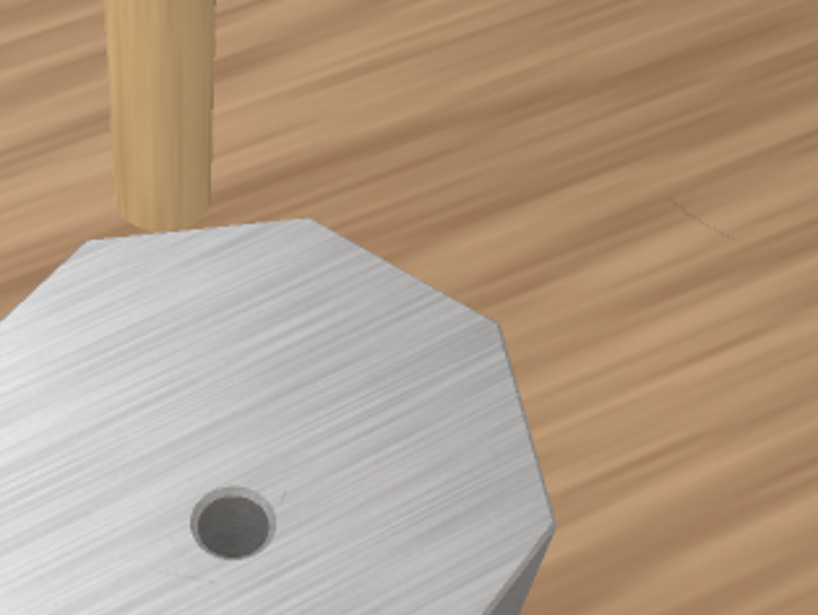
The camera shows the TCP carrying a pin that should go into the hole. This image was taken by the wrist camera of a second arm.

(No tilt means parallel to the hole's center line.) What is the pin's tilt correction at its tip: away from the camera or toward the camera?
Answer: The tip needs 5° away from the camera.
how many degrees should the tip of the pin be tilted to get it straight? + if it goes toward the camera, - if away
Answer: -5°
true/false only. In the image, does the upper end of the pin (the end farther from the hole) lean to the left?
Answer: false
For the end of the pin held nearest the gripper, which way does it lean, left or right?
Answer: right
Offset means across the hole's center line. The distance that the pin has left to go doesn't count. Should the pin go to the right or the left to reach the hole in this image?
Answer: The right
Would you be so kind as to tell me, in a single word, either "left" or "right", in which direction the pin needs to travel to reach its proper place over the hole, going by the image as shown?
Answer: right
